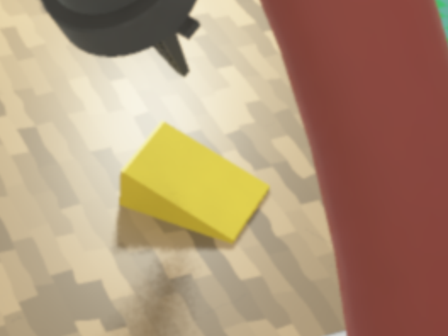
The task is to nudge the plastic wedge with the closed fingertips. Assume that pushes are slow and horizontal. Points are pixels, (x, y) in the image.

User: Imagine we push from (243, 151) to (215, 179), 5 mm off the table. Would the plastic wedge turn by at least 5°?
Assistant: Yes.
